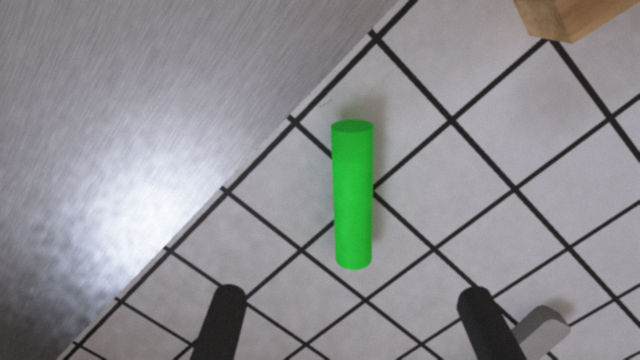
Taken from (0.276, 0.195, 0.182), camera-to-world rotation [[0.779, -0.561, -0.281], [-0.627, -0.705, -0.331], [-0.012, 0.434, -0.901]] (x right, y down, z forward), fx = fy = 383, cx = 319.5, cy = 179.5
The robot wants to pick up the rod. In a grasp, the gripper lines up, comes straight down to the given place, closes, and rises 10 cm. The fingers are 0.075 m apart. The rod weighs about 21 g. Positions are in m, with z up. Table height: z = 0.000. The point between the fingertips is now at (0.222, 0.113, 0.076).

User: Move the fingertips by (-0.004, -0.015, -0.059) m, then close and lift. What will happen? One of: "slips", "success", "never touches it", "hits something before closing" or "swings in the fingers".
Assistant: slips

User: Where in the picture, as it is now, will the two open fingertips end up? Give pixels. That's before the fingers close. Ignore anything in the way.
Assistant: (283, 236) and (428, 237)
